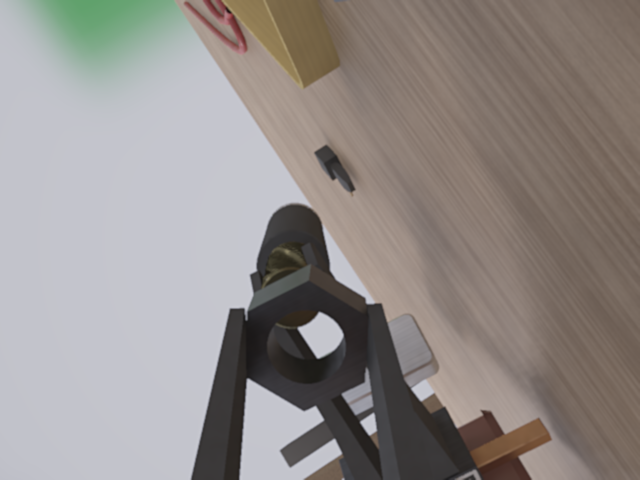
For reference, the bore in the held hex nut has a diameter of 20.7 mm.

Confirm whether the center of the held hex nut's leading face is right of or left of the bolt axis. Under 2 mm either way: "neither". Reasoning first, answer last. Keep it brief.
Leading end at (308, 325), bolt at (291, 298)
Gap along the axis ≈ 10.8 mm
Pushed straight on, it lands at (308, 315)
Its miss has a component of 16.7 px right
Scale that way ≈ 3.29 px/mm
Offset = 16.7 / 3.29 = 5.1 mm
Final answer: Right
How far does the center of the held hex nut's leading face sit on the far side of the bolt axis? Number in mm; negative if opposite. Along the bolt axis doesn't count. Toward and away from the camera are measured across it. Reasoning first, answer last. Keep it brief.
Leading end at (308, 325), bolt at (291, 298)
Gap along the axis ≈ 10.8 mm
Pushed straight on, it lands at (308, 315)
Its miss has a component of 16.6 px farther from the camera
Scale that way ≈ 3.18 px/mm
Offset = 16.6 / 3.18 = 5.2 mm
Final answer: 5.2
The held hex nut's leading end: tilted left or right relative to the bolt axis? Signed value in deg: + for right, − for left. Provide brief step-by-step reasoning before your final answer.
Leading end at (308, 325)
10 mm back along its center line: (307, 338)
If it were straight, that would be at (309, 336)
The difference has a component of 1.8 px left
At about 3.64 px/mm, that's 1.8 / 3.64 = 0.5 mm
Its rear end leans asin(0.5 / 10) = 3° that way, so its leading end points right
Final answer: 3
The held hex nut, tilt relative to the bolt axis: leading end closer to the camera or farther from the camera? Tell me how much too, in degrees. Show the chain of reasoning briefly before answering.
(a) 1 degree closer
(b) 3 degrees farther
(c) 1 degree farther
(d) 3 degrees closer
Leading end at (308, 325)
10 mm back along its center line: (307, 338)
If it were straight, that would be at (309, 336)
The difference has a component of 1.6 px farther from the camera
At about 3.5 px/mm, that's 1.6 / 3.5 = 0.5 mm
Its rear end leans asin(0.5 / 10) = 3° that way, so its leading end points closer to the camera
Final answer: d
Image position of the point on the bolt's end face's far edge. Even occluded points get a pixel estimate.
(291, 327)
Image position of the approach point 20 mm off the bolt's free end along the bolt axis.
(290, 317)
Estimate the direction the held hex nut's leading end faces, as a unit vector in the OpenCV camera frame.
[0.02, -0.22, 0.98]
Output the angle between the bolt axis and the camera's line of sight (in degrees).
15 degrees
